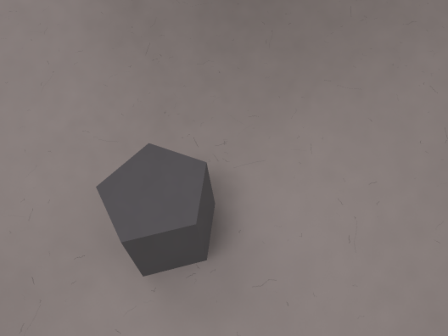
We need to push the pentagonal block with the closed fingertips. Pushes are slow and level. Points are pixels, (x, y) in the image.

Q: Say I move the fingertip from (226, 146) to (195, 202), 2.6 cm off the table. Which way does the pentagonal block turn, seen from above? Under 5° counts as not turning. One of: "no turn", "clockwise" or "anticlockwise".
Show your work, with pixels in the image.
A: In the image, it goes mostly down.
The center of mass is at (162, 210). Projected to the push's height, it's at (160, 206).
The push's line passes right of the center of mass.
Pushing down, right of the center of mass, turns it clockwise.
Answer: clockwise
